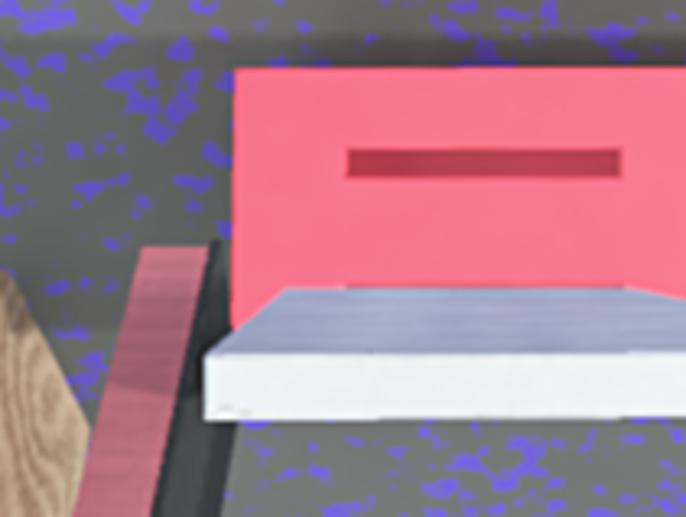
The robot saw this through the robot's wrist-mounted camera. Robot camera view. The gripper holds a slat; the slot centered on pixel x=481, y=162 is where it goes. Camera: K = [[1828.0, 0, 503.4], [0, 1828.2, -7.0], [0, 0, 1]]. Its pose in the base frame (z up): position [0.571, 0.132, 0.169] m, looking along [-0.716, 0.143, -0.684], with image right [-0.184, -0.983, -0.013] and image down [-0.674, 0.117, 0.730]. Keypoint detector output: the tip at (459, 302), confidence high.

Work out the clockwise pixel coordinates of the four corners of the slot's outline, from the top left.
(343, 148), (620, 147), (620, 177), (343, 177)

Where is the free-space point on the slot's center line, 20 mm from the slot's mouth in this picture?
(475, 153)

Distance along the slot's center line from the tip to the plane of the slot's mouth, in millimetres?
Hard to tell when looking along the axis: probably 33 to 56 mm. A look from the side would settle it.

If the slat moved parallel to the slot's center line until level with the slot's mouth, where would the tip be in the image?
(476, 291)

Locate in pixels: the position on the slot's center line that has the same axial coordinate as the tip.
(466, 139)

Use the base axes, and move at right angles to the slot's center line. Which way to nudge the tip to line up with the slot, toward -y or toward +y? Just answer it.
-y

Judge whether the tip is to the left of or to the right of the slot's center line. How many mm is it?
left, 0.6 mm

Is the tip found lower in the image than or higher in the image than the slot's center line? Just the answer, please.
lower

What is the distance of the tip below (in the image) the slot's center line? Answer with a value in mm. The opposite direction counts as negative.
15.0

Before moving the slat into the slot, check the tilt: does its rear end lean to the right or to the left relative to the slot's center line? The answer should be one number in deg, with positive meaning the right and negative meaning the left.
5.7

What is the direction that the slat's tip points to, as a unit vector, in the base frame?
[-0.78, 0.23, -0.58]

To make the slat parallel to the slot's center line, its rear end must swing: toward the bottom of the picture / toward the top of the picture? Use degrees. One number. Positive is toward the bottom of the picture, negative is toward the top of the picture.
-0.7

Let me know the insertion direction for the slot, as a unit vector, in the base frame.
[-0.81, 0.14, -0.57]
